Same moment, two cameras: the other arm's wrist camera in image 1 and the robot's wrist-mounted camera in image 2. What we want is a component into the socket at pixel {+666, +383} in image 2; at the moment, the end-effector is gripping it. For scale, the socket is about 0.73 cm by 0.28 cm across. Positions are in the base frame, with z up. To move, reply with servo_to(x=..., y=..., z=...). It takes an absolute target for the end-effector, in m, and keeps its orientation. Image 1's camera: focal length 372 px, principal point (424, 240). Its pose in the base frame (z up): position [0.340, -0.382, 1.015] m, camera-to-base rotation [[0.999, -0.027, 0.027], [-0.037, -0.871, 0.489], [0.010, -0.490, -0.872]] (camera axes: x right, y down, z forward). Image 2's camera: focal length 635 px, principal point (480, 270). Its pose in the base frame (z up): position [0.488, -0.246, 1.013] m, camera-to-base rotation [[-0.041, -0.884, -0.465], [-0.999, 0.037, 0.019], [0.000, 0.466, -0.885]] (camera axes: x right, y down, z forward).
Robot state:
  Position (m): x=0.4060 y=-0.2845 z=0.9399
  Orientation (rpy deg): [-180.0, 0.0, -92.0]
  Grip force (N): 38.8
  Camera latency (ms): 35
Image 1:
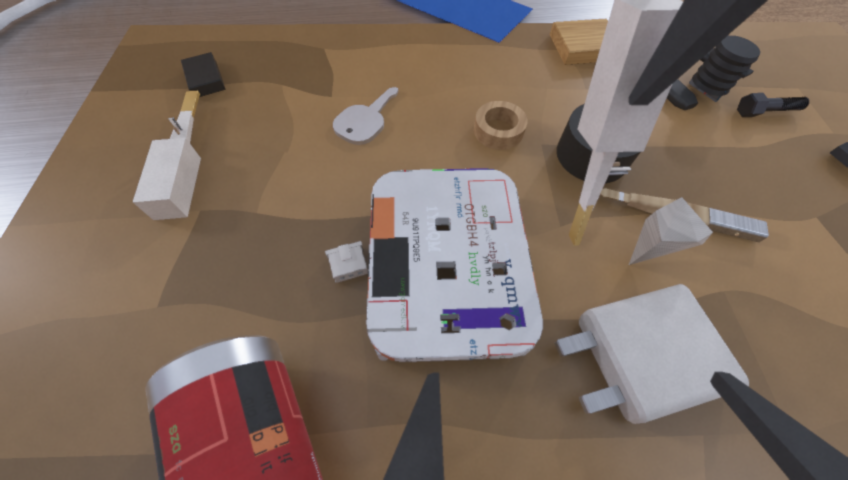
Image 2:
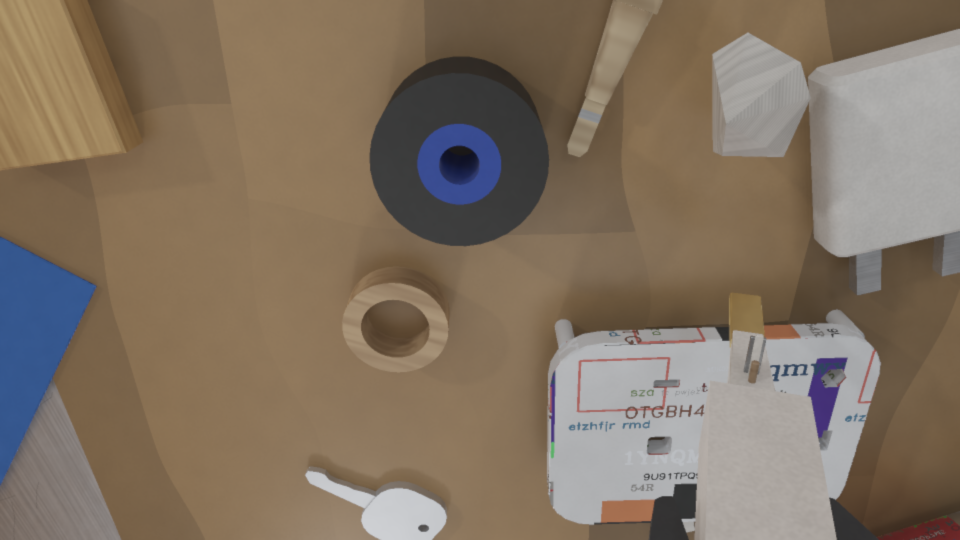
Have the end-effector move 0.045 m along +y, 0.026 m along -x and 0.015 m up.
servo_to(x=0.3800, y=-0.2395, z=0.9549)
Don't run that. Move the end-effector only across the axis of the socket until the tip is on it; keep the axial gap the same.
servo_to(x=0.3747, y=-0.2704, z=0.9399)
